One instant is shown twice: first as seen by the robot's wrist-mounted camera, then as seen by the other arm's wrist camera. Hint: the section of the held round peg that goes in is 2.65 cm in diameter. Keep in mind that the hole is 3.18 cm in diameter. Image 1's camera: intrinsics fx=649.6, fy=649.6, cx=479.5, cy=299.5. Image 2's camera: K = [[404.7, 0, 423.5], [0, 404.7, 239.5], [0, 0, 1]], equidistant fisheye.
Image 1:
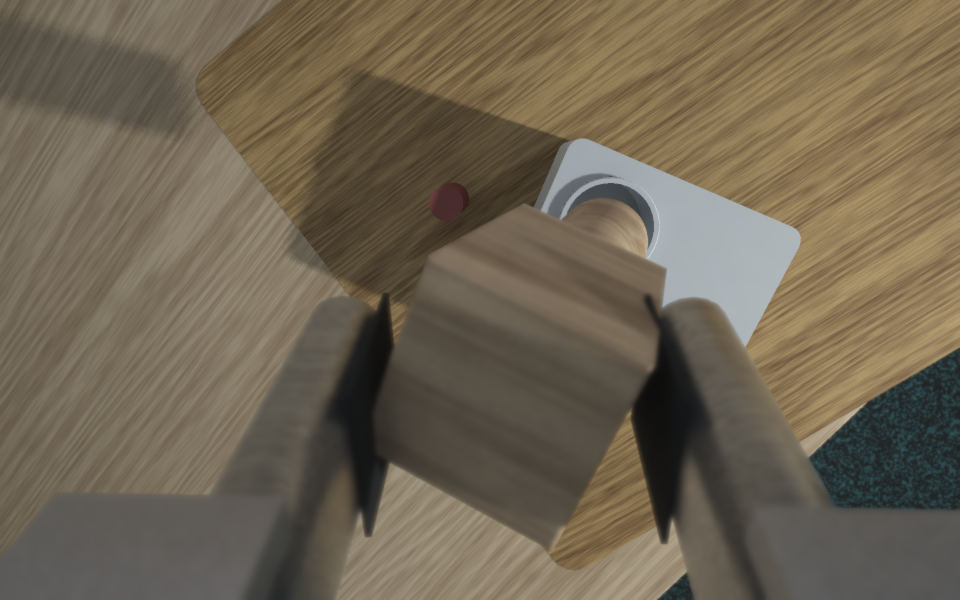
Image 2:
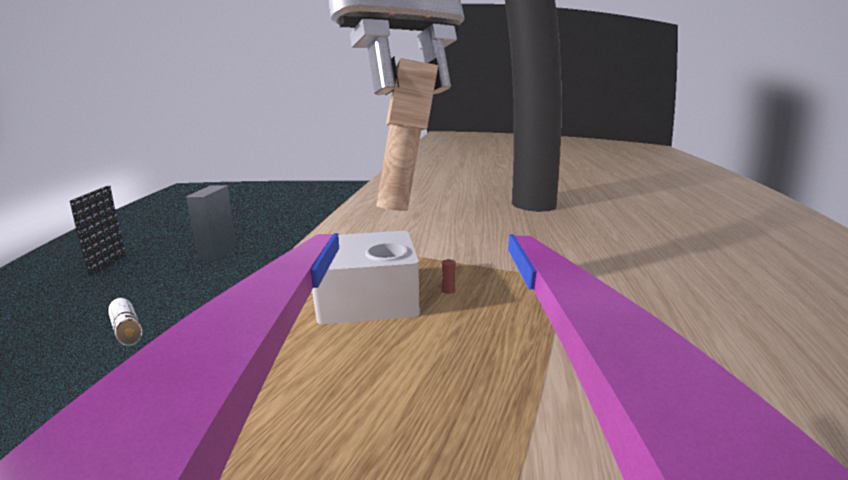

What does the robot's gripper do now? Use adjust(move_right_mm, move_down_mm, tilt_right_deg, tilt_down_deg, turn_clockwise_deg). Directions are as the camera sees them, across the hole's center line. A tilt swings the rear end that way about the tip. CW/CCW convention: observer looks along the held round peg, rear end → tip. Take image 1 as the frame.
adjust(6.9, -0.1, 14, -3, 0)
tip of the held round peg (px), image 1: [602, 242]
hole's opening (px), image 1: [608, 228]
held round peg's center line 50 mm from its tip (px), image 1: [576, 281]
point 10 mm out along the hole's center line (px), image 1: [612, 231]
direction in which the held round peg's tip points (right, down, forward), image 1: [0.29, -0.26, 0.92]
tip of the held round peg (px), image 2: [392, 207]
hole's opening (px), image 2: [386, 250]
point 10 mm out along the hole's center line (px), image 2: [386, 239]
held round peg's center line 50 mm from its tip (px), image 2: [401, 148]
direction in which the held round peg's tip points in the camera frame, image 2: [-0.17, 0.97, 0.19]
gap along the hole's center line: 37 mm
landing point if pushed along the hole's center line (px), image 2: [393, 248]
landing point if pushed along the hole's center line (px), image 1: [589, 228]
